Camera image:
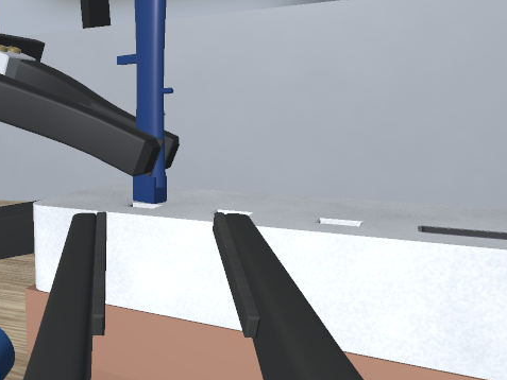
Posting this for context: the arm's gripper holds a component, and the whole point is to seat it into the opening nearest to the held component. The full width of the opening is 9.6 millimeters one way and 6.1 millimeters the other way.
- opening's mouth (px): (142, 205)
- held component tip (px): (149, 201)
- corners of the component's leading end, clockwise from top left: (133, 200), (145, 198), (165, 201), (154, 204)
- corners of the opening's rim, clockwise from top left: (124, 205), (133, 202), (160, 205), (152, 208)
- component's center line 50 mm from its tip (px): (150, 36)
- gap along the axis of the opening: 1.1 mm
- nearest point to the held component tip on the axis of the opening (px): (142, 202)
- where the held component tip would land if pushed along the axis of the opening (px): (149, 204)

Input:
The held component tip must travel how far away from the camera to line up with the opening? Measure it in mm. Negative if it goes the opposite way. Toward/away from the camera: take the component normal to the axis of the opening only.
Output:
-1.4

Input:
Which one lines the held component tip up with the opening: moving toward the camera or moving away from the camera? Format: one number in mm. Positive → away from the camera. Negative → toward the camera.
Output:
-1.4

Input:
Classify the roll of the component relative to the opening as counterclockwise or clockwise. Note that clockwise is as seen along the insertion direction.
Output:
clockwise

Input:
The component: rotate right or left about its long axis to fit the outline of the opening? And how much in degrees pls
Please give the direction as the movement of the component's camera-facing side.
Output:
right, 18°

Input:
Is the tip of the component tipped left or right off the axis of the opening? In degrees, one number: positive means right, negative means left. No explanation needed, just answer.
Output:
0

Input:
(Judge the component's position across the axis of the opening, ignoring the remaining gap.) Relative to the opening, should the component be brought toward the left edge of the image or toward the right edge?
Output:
It should be brought toward the left edge.

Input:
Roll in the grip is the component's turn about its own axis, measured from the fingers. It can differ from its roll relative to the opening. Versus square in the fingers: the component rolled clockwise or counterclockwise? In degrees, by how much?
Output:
clockwise, 17°
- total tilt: 0°
